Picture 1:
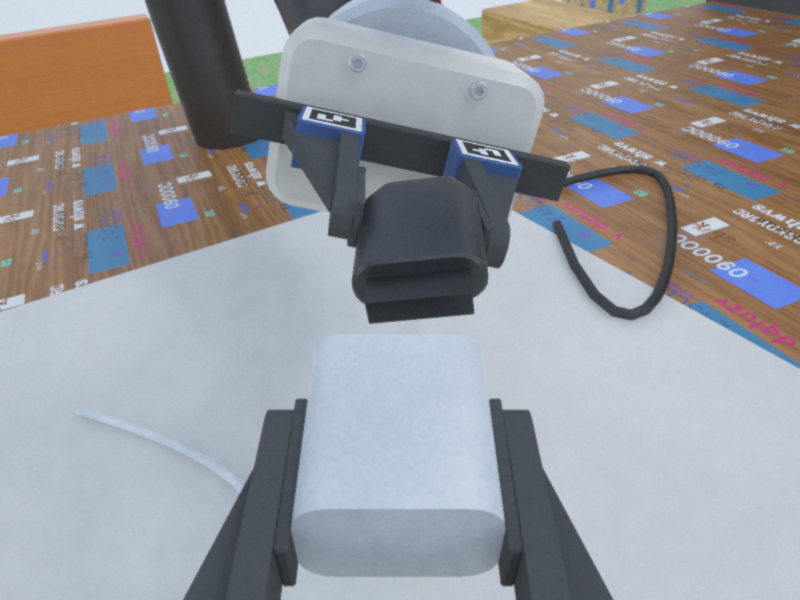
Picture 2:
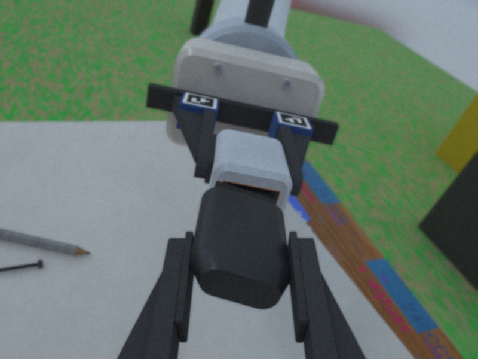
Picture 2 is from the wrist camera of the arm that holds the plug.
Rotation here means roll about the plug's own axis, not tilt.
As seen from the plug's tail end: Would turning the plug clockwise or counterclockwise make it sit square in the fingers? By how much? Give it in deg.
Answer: counterclockwise, 21.1°
